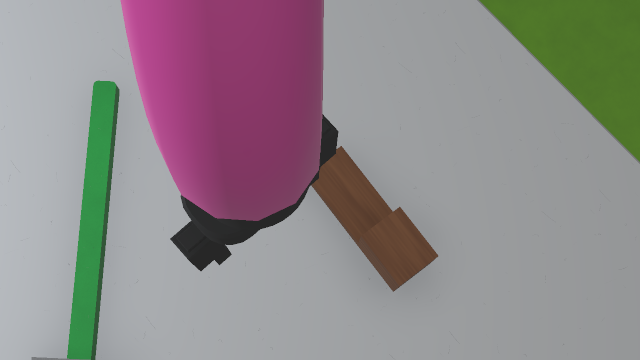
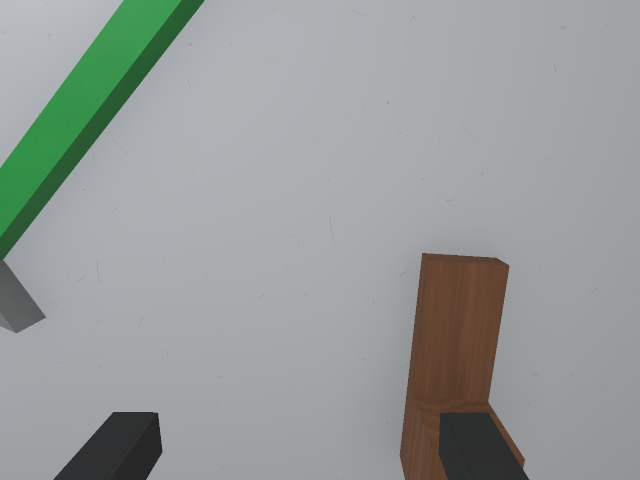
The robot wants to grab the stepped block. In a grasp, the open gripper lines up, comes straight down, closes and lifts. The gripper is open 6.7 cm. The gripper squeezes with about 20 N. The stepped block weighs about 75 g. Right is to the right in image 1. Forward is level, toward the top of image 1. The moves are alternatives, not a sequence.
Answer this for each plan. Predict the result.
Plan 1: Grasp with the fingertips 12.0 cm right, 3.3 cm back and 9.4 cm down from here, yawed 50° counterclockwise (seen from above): It slips out as the fingers close.
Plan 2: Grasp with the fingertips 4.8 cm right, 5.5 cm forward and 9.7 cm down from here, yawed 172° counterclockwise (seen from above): It's held firmly, and lifts cleanly.
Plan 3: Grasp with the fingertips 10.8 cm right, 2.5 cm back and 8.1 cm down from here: It's held firmly, and lifts cleanly.
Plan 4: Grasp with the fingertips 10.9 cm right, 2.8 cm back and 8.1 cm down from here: It's held firmly, and lifts cleanly.
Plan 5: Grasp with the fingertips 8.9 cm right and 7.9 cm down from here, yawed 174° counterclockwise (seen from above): It's held firmly, and lifts cleanly.
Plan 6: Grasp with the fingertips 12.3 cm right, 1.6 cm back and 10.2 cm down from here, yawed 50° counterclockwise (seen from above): It slips out as the fingers close.
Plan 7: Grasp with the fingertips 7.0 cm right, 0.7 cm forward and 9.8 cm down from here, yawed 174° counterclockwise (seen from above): It's held firmly, and lifts cleanly.
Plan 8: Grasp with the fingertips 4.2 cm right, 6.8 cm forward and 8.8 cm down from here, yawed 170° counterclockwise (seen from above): The fingers miss it, and close on air.
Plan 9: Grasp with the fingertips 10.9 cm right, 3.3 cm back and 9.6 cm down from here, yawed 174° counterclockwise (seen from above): It's held firmly, and lifts cleanly.
